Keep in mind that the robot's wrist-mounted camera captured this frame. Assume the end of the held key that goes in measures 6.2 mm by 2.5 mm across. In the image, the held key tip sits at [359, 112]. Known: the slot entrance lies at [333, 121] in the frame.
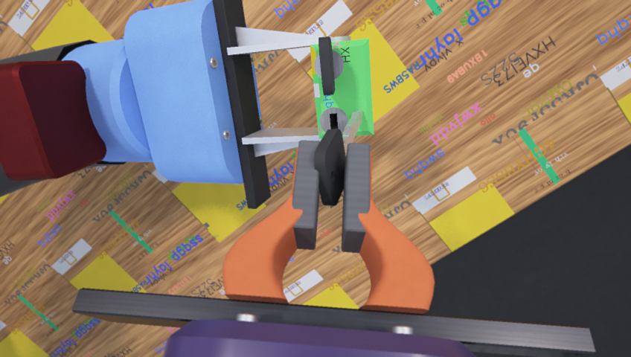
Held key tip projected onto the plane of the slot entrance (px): [359, 111]
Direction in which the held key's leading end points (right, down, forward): [0.30, -0.55, 0.78]
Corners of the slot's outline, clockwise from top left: [329, 113], [336, 113], [338, 128], [330, 129]

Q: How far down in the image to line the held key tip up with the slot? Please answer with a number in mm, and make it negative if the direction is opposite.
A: 4.3

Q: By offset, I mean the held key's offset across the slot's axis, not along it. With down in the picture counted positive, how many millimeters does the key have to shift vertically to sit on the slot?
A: 4.3 mm

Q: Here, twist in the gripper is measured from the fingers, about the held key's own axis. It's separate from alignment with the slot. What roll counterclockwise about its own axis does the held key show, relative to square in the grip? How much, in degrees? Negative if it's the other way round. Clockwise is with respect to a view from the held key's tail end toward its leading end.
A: 12
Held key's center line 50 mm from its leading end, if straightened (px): [362, 138]

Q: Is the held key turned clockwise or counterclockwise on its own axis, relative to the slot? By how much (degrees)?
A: Counterclockwise, 2°
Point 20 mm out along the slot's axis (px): [331, 130]
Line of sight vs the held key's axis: 27°

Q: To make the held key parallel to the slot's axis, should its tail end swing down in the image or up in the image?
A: Up

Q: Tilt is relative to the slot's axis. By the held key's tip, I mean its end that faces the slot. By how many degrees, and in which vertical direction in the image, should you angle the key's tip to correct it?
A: 16° down
